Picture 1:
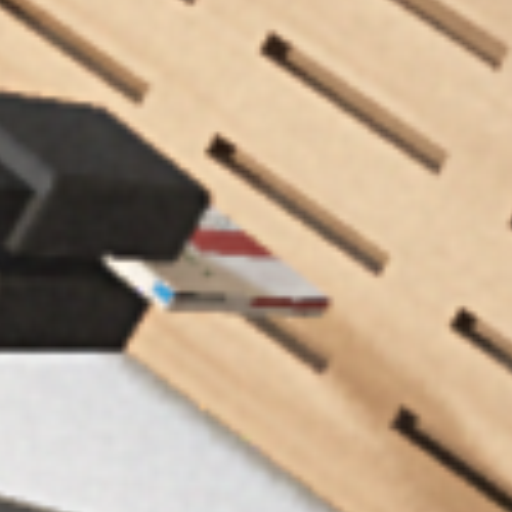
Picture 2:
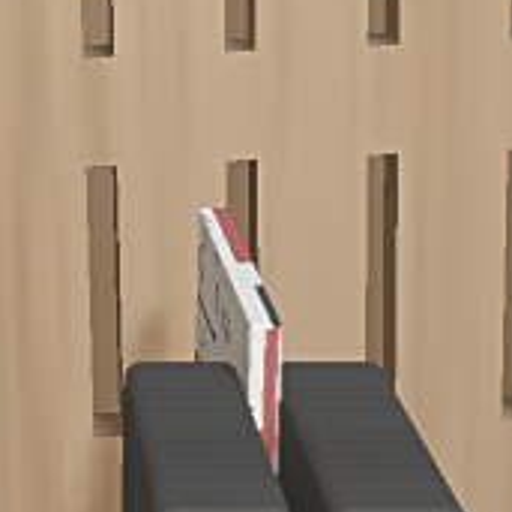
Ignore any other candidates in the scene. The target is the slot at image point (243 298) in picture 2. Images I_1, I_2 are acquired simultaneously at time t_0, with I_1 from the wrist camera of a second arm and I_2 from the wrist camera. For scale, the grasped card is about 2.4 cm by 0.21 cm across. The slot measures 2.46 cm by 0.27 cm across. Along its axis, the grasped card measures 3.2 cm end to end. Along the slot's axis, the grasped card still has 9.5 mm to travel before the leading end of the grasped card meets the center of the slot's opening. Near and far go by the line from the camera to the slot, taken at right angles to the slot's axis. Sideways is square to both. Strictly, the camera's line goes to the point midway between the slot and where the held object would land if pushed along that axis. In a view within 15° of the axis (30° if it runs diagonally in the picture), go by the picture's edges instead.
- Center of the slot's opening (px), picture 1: (296,204)
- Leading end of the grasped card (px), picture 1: (242,241)
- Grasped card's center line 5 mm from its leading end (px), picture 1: (219,239)
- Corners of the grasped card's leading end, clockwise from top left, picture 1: (164,166), (333,300), (322,317), (154,183)
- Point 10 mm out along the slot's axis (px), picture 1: (250,199)
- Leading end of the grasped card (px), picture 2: (207,347)
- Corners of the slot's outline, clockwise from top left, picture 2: (226,160), (257,159), (259,430), (229,432)
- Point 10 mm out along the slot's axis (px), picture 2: (258,333)
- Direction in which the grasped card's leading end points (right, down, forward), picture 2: [-0.01, -0.26, 0.97]
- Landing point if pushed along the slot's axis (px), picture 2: (195,313)
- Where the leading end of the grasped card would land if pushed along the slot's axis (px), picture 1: (285,244)
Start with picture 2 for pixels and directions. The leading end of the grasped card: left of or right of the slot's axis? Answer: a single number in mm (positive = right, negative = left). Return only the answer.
-4
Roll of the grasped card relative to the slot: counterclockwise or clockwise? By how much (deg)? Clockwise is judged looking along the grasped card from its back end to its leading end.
2° clockwise
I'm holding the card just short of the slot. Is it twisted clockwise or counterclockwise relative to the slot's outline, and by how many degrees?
Clockwise, 2 degrees.
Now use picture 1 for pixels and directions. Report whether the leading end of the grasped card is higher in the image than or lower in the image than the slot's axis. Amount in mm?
4 mm lower
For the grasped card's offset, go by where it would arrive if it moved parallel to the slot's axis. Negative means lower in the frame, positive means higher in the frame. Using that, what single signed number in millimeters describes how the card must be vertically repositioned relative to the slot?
+4 mm
